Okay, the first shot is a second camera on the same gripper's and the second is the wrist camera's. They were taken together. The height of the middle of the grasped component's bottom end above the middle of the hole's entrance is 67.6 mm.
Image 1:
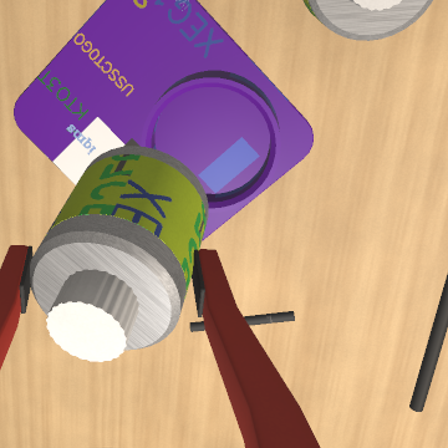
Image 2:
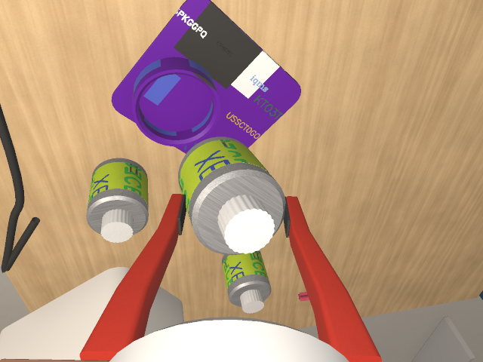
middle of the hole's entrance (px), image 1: (209, 147)
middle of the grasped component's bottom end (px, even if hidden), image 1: (144, 200)
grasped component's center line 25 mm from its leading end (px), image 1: (122, 249)
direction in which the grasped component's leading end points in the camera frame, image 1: [0.28, -0.59, 0.76]
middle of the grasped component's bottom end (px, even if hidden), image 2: (217, 173)
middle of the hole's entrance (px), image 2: (177, 110)
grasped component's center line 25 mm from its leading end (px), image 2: (229, 194)
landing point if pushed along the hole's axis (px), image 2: (201, 108)
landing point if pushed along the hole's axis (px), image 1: (170, 145)
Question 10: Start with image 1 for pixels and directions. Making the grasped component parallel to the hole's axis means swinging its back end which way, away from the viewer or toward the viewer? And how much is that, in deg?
16° toward
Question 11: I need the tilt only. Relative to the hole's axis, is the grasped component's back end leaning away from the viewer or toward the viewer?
away
